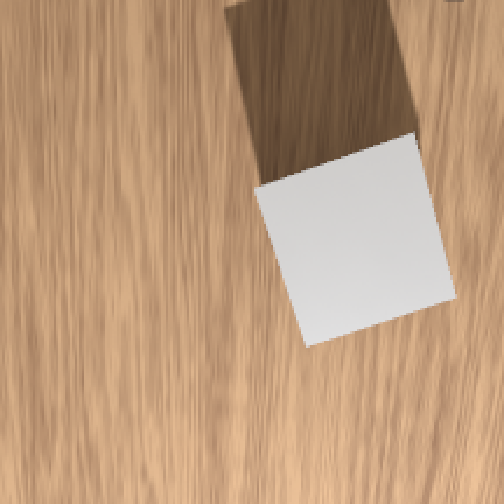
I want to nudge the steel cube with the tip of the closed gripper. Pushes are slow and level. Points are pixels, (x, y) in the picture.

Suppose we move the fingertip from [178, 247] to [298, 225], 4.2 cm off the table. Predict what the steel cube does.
It slides, and turns clockwise by about 20° (seen from above).

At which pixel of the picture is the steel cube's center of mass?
[352, 244]

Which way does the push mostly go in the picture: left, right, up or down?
right
